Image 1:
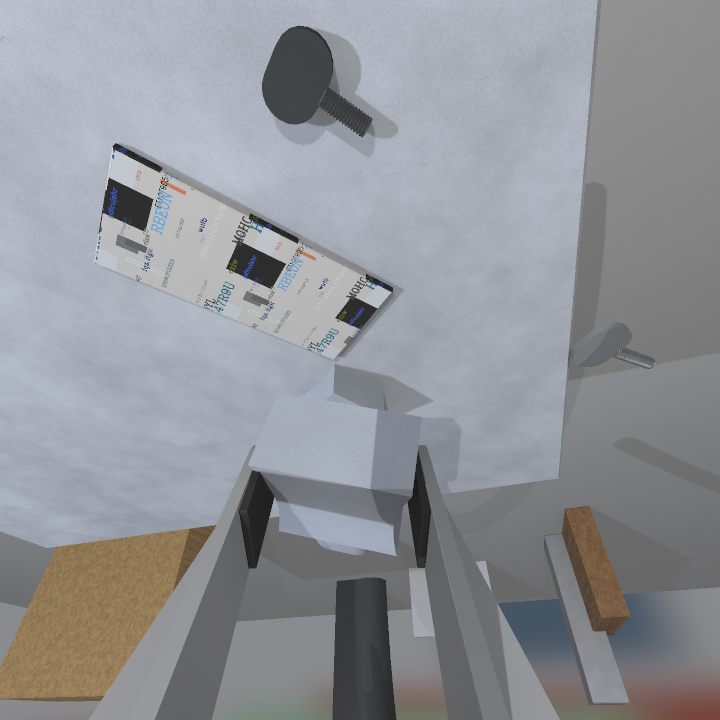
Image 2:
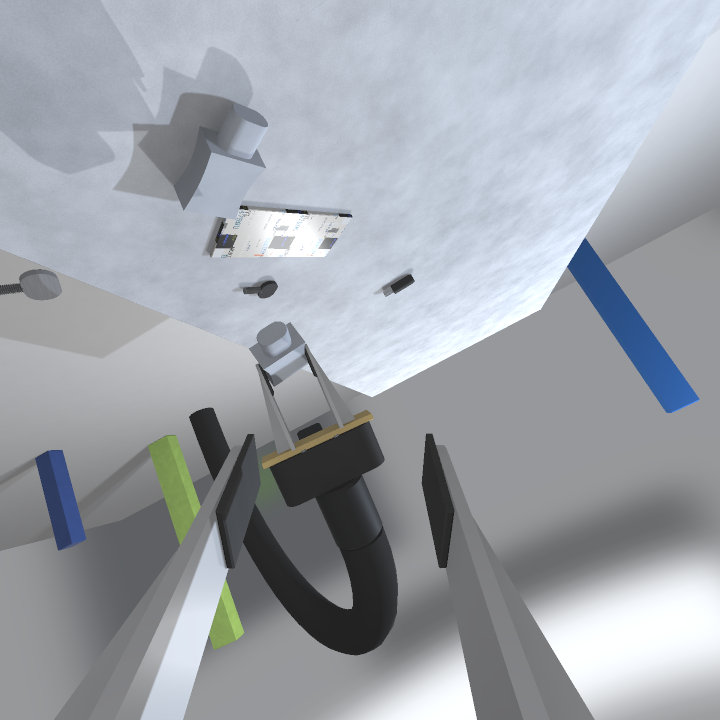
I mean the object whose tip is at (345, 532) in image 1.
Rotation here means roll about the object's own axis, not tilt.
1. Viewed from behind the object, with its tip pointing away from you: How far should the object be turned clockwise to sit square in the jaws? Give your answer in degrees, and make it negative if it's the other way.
-12

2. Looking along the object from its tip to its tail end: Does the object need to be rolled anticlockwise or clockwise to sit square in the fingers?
Clockwise

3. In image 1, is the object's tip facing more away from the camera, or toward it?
Away

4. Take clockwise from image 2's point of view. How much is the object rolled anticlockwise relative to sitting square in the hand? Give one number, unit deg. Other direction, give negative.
12

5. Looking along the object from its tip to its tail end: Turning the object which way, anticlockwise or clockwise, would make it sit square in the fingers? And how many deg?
12° clockwise
